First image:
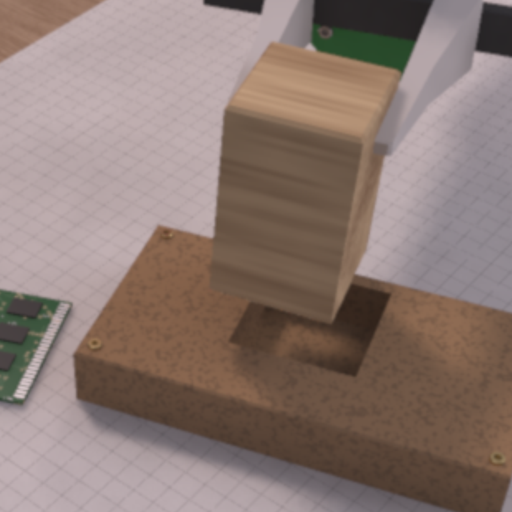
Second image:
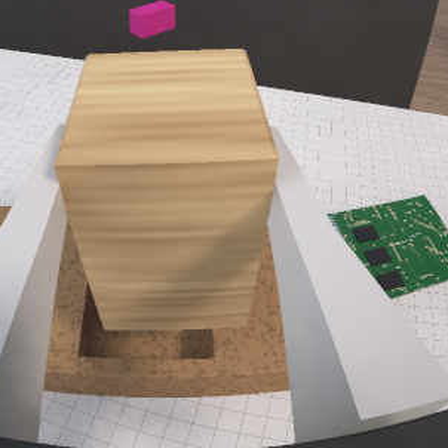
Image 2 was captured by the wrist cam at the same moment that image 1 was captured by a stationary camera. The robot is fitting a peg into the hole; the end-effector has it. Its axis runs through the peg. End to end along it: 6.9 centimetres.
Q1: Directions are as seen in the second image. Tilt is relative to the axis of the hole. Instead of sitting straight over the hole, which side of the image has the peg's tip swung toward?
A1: Right
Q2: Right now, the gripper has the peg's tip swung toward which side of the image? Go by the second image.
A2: Right
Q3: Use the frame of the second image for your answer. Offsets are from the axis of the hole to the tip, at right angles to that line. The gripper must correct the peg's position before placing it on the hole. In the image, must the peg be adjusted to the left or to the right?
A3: To the left
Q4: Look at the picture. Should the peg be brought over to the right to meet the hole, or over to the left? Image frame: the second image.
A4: left
